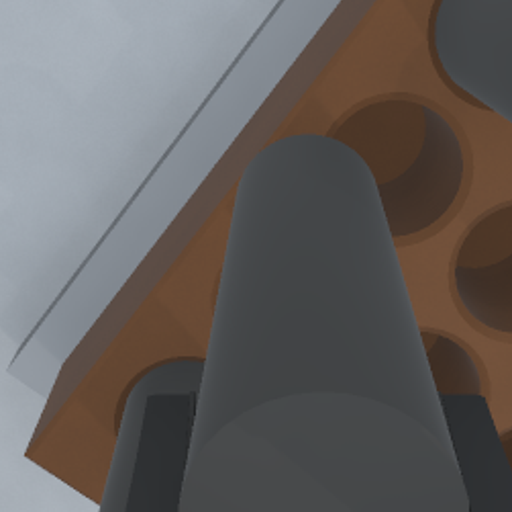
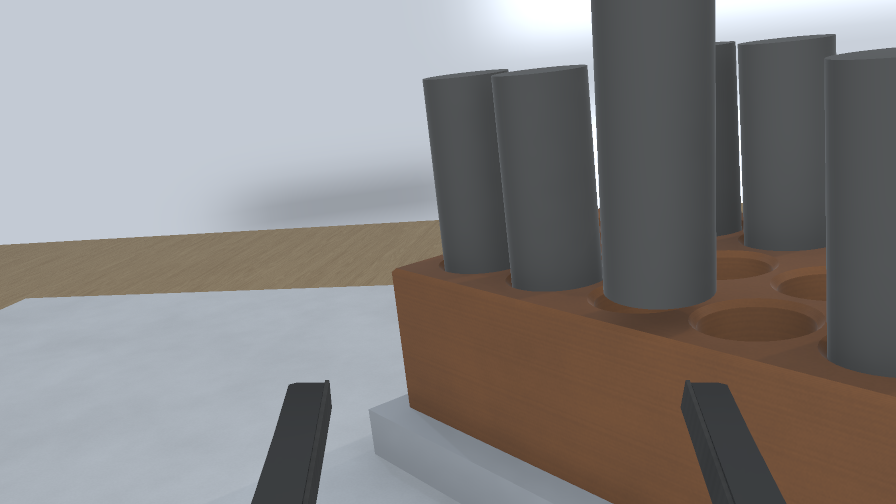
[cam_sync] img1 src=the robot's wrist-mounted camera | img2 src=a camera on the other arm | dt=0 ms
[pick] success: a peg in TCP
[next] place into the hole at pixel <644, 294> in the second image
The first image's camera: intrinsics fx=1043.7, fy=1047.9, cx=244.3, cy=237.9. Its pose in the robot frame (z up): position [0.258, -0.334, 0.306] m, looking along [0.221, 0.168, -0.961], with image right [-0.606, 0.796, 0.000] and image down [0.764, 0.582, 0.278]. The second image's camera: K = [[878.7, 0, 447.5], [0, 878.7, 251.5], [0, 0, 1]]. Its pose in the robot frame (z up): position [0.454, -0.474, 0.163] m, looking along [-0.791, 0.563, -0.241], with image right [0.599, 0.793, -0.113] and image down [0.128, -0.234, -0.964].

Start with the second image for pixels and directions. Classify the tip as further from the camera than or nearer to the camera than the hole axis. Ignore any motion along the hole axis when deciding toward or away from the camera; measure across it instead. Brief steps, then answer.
The second image: tip at [659, 289], hole at [644, 294]
The first image: tip at [307, 204], hole at [394, 171]
Let g be the gap along the axis, d the offset away from the second image's camera, and s the offset to the right in the second image
s ≈ 4.2 mm
In the second image it looks 1.3 mm out along the axis: 0.95 g + 0.31 d = 1.3
In the first image it looks -19.7 mm across the axis (right is positive): 0.87 d - 0.49 s = -19.7
Solving: g = 8.0 mm, d = -20.3 mm
Final answer: nearer

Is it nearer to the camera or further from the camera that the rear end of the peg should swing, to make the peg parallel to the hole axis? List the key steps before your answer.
If it were straight, the peg would be seen about 73° from end-on
It's seen about 70° from end-on
Its rear end leans 73 - 70 = 3° nearer to the camera, so its tip points further from the camera
Final answer: further

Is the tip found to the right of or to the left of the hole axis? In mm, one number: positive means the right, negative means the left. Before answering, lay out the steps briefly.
Tip at [659, 289], hole at [644, 294]
Gap along the axis ≈ 7.9 mm
Pushed straight in, it lands at [660, 315]
Its miss has a component of 14.4 px to the right
Scale that way ≈ 3.45 px/mm
Offset = 14.4 / 3.45 = 4.2 mm
Final answer: 4.2

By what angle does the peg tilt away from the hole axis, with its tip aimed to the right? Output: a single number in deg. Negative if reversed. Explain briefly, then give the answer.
Tip at [659, 289]
50 mm back along its center line: [654, 113]
If it were straight, that would be at [648, 112]
The difference has a component of 5.9 px to the right
At about 3.83 px/mm, that's 5.9 / 3.83 = 1.5 mm
Its rear end leans asin(1.5 / 50) = 2° that way, so its tip points to the left
Final answer: -2

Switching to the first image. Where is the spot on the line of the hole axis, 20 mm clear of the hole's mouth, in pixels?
[407, 192]

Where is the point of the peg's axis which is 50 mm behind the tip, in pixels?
[311, 285]

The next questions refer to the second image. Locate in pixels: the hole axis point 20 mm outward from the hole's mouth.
[640, 231]

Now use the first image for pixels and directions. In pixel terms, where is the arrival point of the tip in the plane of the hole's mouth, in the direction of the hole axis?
[305, 195]
